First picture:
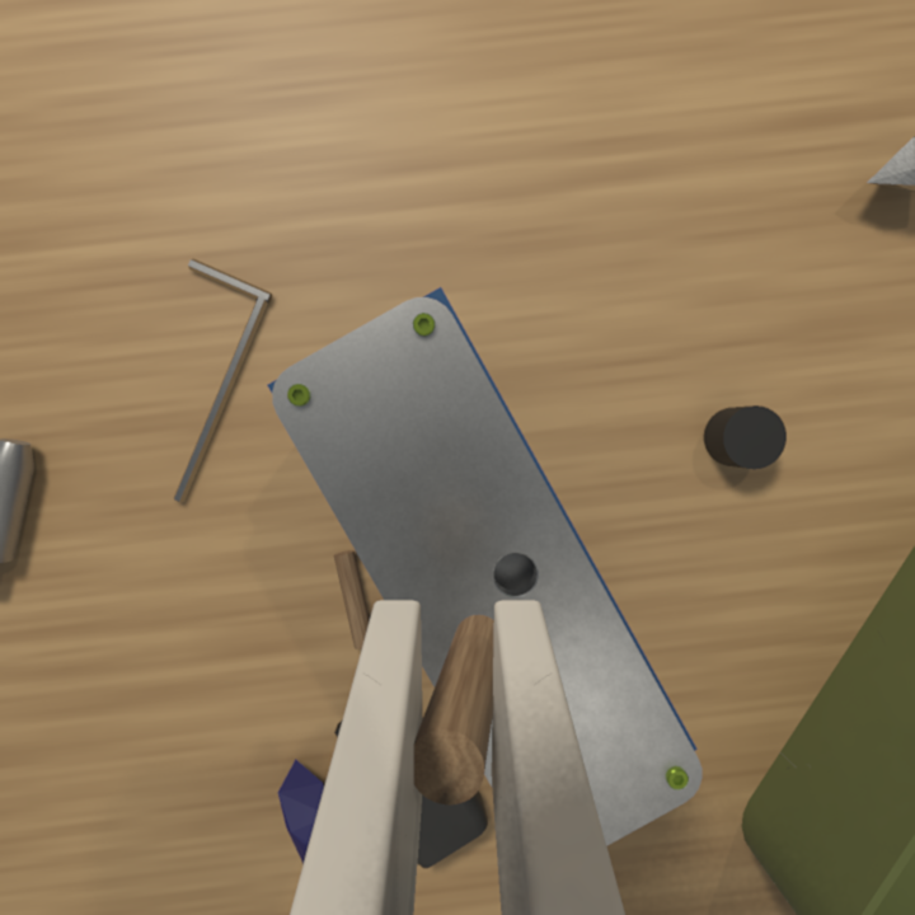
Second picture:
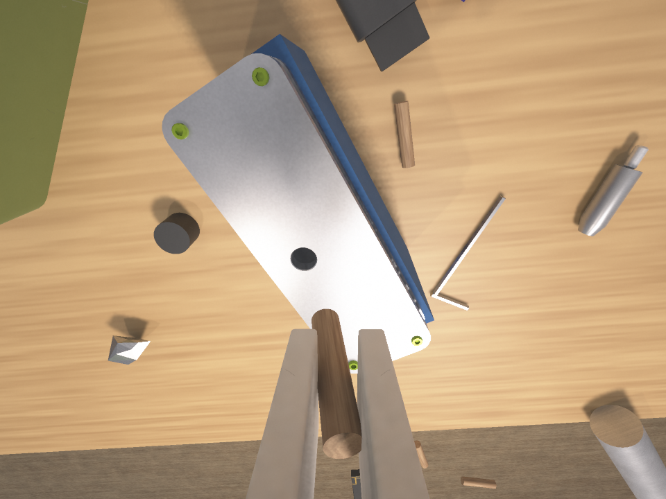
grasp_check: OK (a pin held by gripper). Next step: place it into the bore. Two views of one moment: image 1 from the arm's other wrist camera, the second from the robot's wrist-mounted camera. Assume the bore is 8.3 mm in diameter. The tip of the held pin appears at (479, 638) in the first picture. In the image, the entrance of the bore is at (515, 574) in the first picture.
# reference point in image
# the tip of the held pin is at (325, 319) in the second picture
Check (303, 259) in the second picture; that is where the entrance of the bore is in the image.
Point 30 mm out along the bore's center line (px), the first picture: (540, 628)
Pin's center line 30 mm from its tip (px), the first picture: (447, 762)
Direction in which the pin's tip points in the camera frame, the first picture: [0.13, -0.05, 0.99]
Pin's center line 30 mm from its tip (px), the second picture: (343, 441)
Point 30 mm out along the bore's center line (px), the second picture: (290, 319)
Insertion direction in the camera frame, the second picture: [0.02, -0.46, 0.89]
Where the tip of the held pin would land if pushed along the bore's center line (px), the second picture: (330, 257)
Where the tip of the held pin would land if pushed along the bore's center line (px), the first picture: (470, 580)

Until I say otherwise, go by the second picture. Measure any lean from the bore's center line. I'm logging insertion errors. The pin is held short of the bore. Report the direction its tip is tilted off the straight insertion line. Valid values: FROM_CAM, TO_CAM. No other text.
FROM_CAM

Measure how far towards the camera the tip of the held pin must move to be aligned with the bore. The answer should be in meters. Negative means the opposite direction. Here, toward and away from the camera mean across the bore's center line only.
-0.0023

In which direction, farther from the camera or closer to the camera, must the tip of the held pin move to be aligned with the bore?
Farther

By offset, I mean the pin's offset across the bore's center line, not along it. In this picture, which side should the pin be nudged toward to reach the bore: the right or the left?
It should be nudged toward the left.

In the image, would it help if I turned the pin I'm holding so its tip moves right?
Yes

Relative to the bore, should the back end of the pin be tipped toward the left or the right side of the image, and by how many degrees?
Toward the left side, 8.2 degrees
